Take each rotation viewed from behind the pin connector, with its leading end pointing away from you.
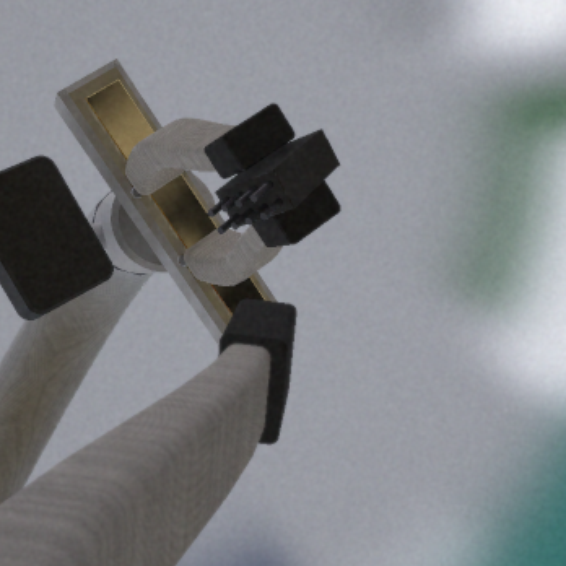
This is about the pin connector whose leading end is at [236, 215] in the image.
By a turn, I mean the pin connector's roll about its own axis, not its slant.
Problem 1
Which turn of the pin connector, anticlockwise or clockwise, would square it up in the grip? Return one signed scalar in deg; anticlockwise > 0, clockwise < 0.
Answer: -6
